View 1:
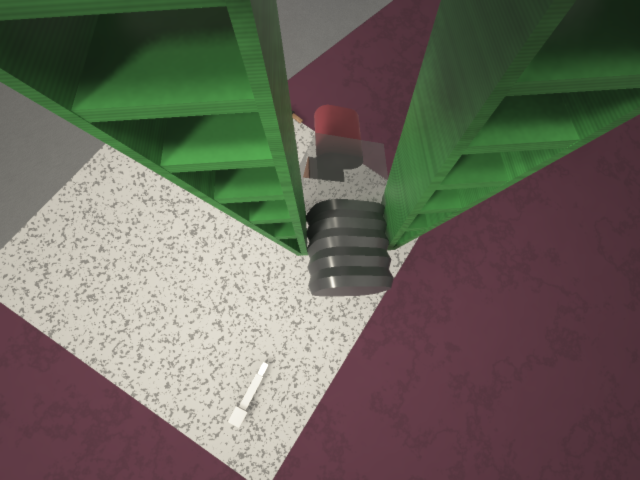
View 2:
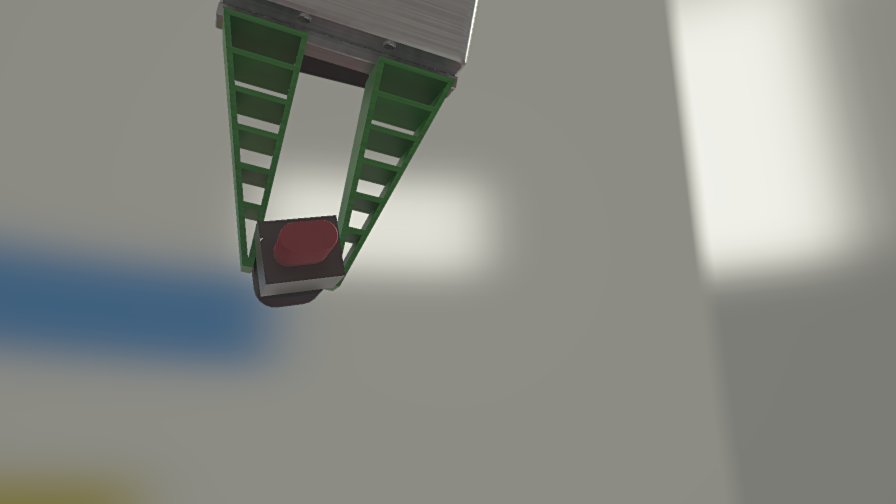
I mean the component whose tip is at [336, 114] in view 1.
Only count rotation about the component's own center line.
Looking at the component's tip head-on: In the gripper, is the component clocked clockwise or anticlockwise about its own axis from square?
Anticlockwise
